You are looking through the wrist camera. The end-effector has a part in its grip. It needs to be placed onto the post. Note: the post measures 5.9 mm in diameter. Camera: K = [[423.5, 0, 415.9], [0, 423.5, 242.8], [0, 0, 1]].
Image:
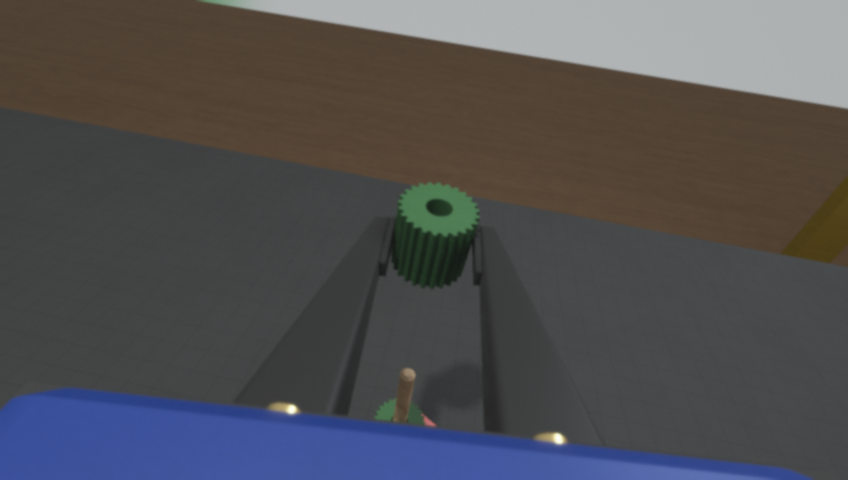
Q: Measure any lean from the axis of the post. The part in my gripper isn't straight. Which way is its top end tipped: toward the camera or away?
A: Toward the camera.
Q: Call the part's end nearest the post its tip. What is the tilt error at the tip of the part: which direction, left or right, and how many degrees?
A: Left, 2°
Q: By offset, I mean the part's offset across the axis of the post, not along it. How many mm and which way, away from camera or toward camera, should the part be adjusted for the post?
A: 2.5 mm toward the camera.
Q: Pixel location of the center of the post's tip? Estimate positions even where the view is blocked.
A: (408, 372)
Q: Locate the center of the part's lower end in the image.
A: (427, 260)
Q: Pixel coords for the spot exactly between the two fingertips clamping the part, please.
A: (434, 227)
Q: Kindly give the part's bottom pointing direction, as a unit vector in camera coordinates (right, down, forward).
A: [-0.13, 0.71, 0.70]
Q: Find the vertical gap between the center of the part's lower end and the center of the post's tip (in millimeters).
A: 54.4
